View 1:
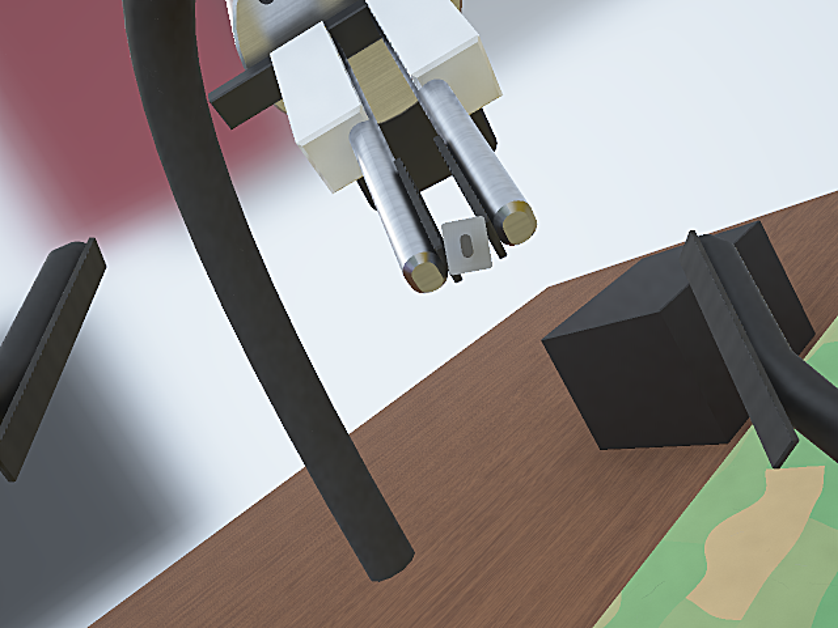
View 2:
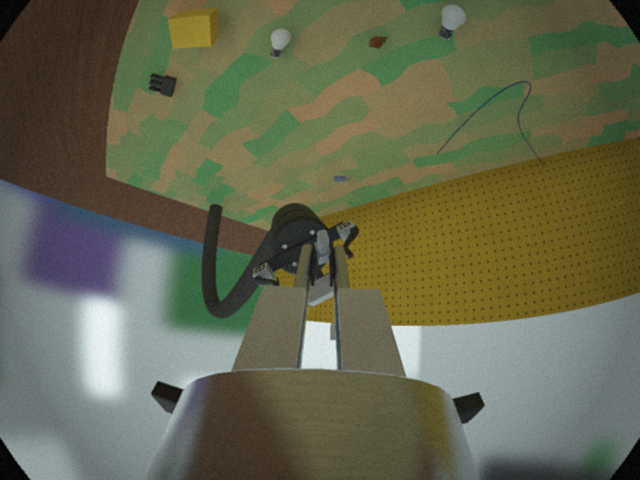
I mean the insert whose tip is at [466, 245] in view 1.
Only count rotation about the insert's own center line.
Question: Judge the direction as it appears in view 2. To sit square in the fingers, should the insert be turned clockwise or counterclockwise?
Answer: clockwise

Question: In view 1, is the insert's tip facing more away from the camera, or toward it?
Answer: toward
